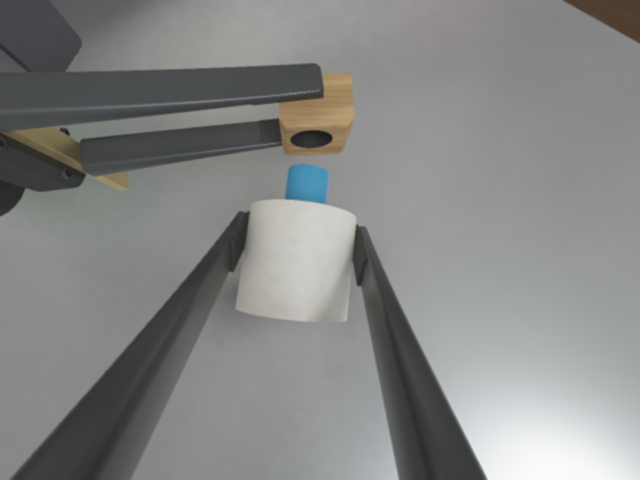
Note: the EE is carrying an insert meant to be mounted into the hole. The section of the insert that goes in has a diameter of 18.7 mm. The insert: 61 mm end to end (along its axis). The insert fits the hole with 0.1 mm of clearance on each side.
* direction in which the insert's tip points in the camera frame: [0.11, -0.98, 0.16]
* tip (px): [309, 171]
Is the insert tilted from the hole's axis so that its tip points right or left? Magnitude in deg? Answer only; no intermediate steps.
right, 10°
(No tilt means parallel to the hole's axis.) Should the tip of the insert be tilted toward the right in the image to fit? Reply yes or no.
no
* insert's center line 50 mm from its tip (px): [295, 285]
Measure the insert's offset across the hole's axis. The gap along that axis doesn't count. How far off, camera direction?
3.4 mm too far from the camera.
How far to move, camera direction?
3.4 mm toward the camera.
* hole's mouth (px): [311, 139]
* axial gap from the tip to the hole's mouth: 13.4 mm
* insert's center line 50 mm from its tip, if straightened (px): [315, 286]
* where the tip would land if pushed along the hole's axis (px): [307, 143]
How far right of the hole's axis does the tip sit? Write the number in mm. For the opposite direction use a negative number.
-1.9
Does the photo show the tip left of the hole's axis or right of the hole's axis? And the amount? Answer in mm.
left, 1.9 mm
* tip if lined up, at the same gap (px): [313, 168]
